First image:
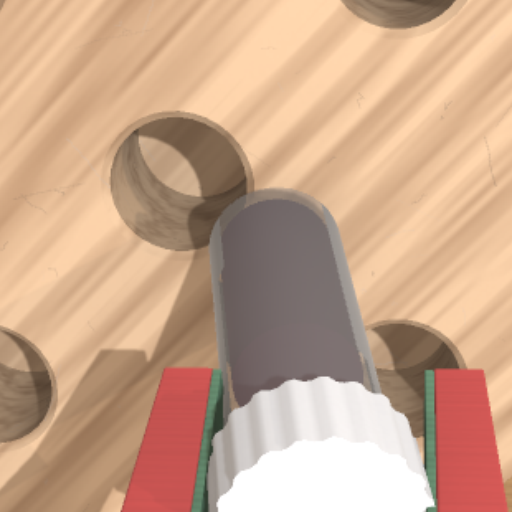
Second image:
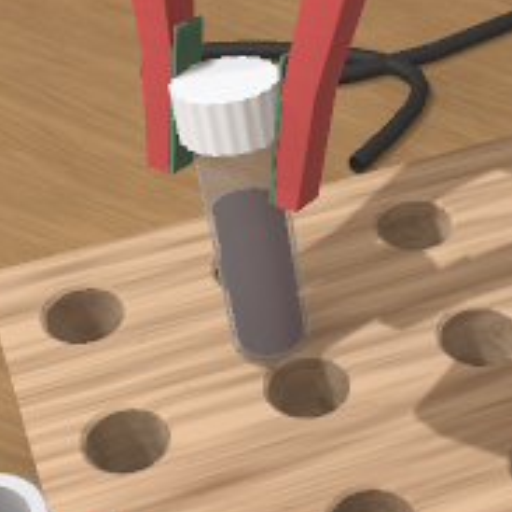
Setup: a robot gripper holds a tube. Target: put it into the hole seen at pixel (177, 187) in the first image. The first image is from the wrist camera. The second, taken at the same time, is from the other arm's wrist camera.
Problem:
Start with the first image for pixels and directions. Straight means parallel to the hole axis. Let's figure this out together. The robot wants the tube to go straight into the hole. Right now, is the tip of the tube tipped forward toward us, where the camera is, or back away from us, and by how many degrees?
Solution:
Forward toward us, 6 degrees.
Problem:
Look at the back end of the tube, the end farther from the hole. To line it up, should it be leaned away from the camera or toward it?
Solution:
Toward it
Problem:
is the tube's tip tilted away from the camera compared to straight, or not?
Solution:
no
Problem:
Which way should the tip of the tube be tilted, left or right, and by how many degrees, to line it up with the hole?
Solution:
Right, 10 degrees
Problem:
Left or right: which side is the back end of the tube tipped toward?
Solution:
Right
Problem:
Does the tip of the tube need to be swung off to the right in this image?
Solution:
Yes.
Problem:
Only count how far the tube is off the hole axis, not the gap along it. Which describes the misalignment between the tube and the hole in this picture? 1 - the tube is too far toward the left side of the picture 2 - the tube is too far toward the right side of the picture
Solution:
2
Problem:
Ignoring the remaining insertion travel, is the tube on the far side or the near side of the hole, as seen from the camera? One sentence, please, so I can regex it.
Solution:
It is on the far side.
